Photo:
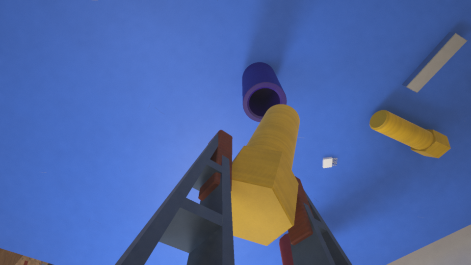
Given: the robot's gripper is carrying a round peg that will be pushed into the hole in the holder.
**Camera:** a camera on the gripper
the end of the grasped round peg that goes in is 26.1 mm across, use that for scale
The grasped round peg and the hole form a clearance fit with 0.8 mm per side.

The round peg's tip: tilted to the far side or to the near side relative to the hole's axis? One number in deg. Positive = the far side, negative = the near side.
11
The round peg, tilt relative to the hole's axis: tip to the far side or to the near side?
Far side
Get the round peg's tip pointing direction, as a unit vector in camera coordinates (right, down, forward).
[0.33, -0.41, 0.85]
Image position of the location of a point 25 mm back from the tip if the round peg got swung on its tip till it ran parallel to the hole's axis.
(288, 138)
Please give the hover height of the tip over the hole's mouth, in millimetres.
33.0
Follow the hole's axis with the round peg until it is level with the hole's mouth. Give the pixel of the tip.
(275, 102)
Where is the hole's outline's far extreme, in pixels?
(268, 116)
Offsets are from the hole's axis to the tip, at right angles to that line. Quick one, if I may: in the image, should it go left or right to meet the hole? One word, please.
left
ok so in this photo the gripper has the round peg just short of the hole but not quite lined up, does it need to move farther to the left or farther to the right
farther to the left
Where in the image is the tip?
(281, 120)
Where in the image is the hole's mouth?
(264, 103)
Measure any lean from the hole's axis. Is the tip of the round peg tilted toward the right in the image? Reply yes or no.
yes
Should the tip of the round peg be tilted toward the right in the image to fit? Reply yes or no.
no
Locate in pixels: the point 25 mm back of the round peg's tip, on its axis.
(276, 134)
